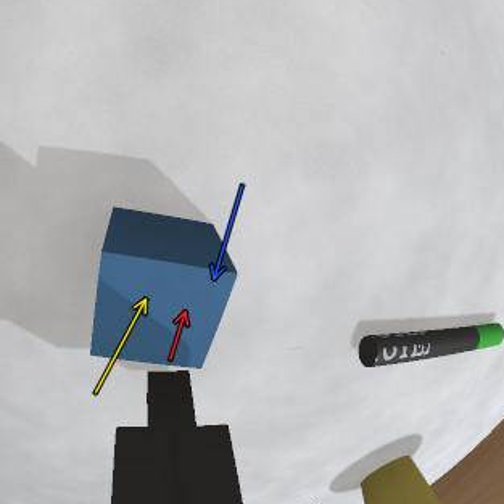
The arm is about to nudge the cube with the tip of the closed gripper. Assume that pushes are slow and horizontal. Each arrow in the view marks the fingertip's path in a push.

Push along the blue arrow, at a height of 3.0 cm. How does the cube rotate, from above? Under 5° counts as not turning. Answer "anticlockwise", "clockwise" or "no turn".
clockwise
